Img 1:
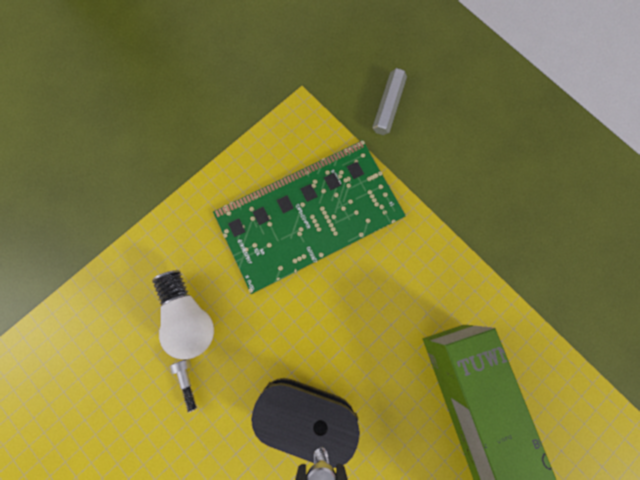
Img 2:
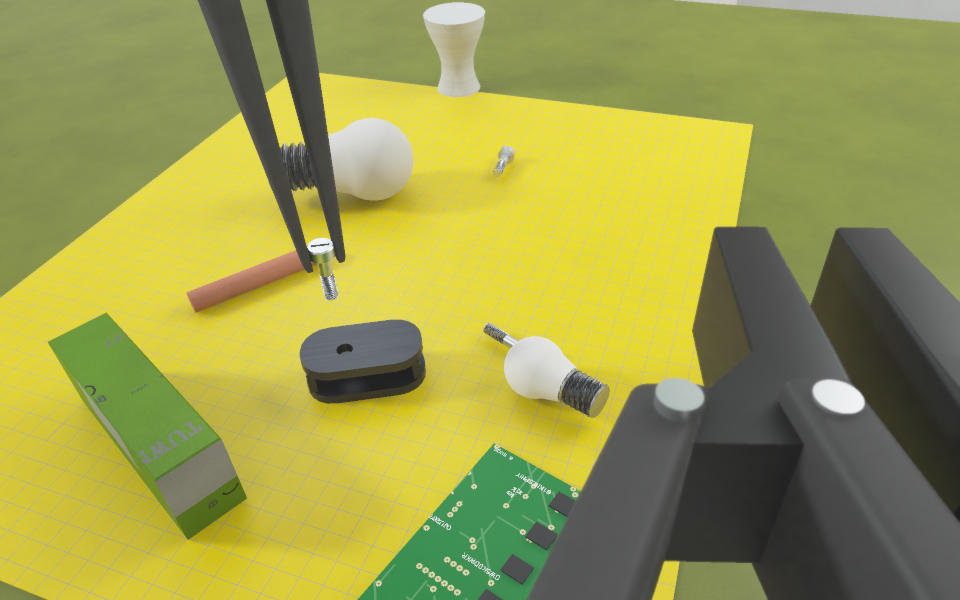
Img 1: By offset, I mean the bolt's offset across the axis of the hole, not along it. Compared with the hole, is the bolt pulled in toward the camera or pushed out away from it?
Pushed out
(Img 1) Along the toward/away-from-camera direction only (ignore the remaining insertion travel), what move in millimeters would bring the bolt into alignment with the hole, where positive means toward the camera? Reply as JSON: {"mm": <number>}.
{"mm": 0.8}
